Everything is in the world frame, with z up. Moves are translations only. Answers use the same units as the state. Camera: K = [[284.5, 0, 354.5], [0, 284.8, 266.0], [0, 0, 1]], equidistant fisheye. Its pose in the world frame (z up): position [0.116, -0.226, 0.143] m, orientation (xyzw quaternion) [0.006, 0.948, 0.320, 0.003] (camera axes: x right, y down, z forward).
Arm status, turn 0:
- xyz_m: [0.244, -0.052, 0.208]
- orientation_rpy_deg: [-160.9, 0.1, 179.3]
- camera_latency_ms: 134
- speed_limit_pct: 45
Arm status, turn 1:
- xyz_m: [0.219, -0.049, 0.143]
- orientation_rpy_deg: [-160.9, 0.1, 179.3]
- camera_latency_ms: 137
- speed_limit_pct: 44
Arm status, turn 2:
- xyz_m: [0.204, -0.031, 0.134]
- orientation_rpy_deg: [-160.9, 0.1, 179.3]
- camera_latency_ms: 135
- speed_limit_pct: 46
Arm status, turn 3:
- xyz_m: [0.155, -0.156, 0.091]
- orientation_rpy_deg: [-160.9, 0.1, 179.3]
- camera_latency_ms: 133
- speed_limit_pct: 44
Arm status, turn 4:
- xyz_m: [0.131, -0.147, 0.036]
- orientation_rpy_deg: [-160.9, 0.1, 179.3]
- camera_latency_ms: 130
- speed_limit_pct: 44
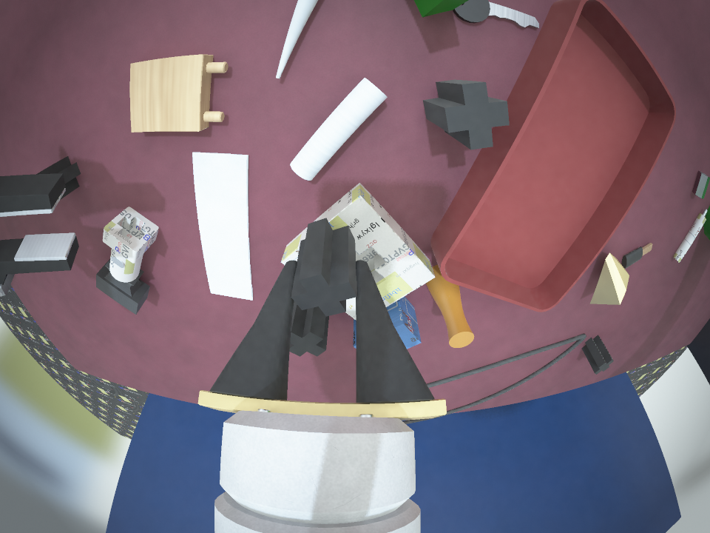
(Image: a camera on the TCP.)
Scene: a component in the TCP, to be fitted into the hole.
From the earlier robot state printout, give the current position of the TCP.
[0.131, -0.147, 0.036]
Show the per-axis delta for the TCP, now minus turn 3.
[-0.024, 0.009, -0.055]
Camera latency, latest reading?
130 ms
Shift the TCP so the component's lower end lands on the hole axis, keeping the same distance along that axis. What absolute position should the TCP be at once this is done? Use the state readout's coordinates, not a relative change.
[0.116, -0.126, 0.036]
